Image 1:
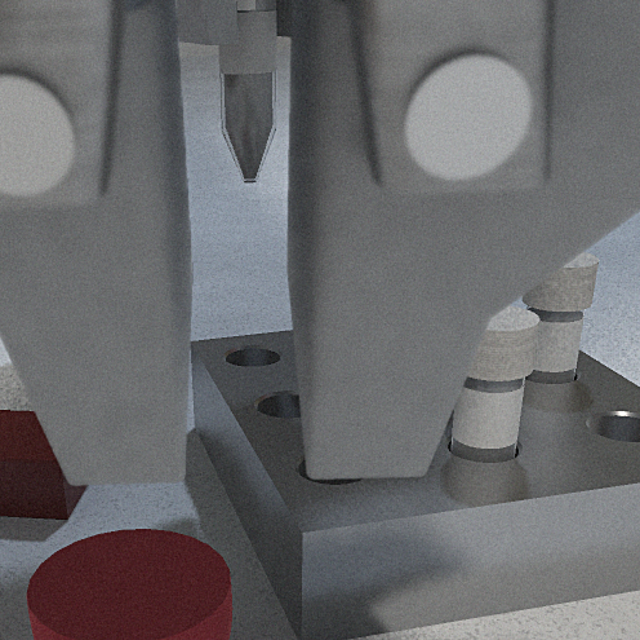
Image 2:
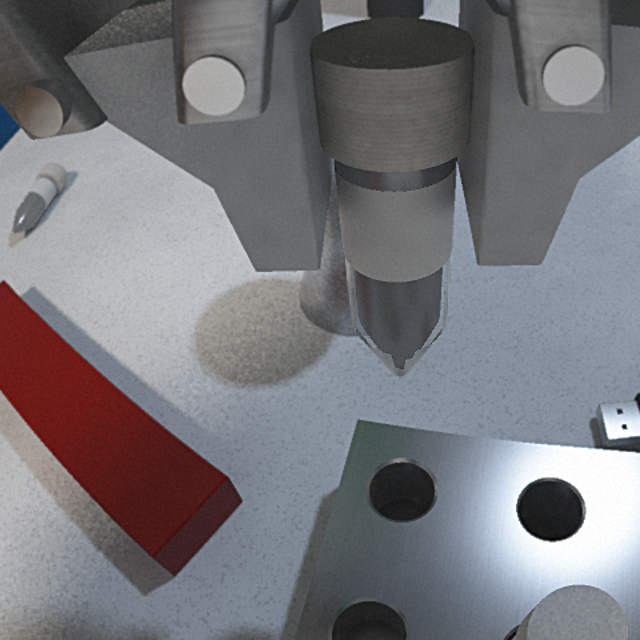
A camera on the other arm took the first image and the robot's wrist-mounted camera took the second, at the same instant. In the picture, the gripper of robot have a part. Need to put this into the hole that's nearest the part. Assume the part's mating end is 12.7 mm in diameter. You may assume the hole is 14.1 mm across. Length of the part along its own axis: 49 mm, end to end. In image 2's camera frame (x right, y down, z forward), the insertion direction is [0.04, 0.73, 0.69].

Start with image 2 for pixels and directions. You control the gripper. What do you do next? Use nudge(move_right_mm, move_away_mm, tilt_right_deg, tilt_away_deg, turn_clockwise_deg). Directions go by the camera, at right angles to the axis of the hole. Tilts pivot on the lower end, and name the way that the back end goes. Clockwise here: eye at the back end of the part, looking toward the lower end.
nudge(0.0, 0.0, 0, 0, 0)
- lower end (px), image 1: (250, 181)
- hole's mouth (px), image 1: (252, 355)
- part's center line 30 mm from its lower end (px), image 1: (247, 40)
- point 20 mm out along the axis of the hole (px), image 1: (251, 278)
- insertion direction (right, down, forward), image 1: [0.04, 0.87, 0.49]
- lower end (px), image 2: (400, 367)
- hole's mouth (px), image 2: (401, 489)
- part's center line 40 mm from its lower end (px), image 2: (394, 119)
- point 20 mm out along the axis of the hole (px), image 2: (401, 444)
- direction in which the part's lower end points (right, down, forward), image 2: [0.04, 0.73, 0.68]
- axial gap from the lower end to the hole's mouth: 0.0432 m
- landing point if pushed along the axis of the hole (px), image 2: (402, 489)
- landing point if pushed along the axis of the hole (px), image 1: (253, 355)
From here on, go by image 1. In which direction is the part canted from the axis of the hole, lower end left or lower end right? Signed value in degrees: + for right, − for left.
0
